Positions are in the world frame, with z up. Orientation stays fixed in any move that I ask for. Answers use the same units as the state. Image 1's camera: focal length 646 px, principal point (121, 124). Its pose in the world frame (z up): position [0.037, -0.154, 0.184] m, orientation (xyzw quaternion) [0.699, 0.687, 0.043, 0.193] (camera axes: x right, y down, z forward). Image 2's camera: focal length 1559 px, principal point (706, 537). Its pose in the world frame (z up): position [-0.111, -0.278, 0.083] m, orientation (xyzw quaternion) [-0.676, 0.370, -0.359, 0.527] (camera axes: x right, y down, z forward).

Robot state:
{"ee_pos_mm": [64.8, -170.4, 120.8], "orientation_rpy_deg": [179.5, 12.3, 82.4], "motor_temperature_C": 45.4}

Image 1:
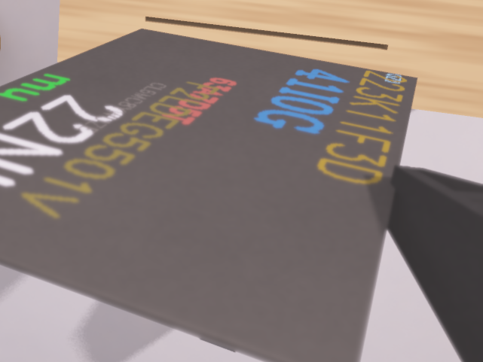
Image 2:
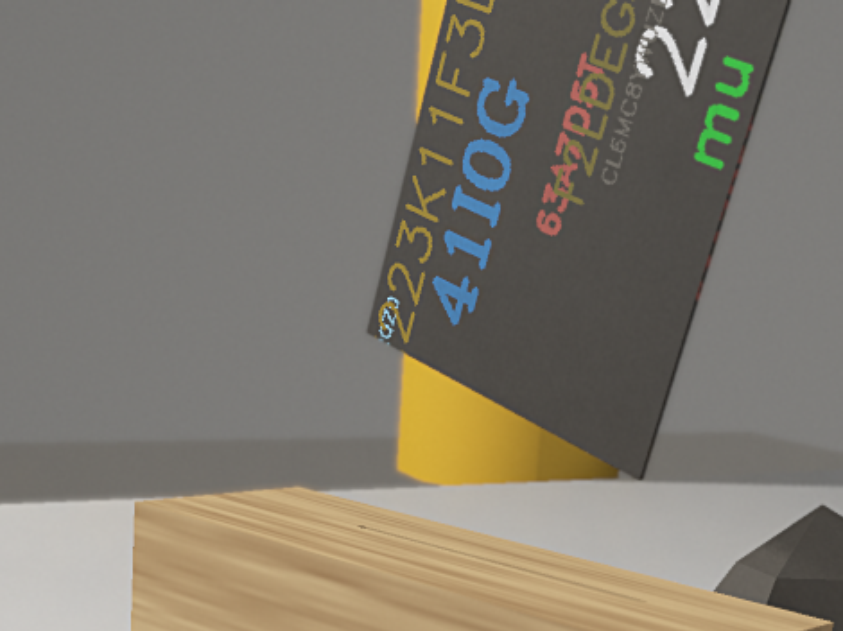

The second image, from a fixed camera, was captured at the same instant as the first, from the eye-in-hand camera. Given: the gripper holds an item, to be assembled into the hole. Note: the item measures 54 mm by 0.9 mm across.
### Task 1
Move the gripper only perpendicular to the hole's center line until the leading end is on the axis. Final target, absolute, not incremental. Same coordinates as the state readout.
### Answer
[65.3, -171.5, 120.8]
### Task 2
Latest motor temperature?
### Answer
45.4 C
